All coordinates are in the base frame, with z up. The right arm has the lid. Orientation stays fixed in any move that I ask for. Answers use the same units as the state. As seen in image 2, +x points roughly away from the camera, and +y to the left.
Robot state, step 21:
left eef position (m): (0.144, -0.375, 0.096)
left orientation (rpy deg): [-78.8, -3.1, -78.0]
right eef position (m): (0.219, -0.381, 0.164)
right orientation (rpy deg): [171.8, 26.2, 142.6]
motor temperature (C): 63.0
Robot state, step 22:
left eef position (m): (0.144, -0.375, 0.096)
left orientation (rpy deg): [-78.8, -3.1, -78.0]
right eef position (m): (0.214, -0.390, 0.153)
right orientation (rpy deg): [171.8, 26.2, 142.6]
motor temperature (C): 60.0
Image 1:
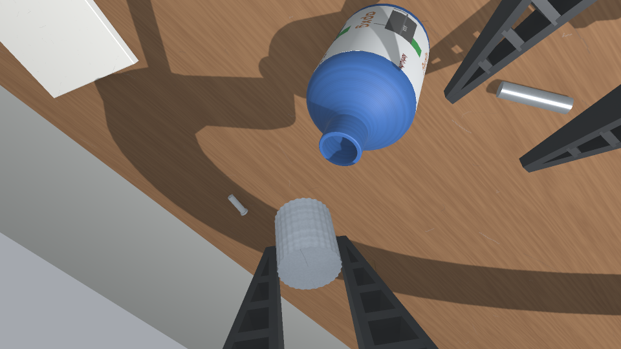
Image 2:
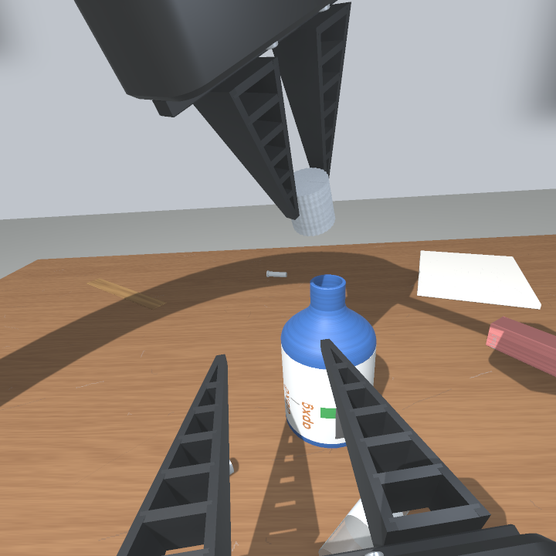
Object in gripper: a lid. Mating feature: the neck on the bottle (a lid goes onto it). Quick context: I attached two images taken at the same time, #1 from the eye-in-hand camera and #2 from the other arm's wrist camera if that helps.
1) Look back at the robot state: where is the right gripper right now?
(0.214, -0.390, 0.153)
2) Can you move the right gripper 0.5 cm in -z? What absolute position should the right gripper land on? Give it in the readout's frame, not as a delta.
(0.214, -0.390, 0.148)
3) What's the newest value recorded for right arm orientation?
[171.8, 26.2, 142.6]
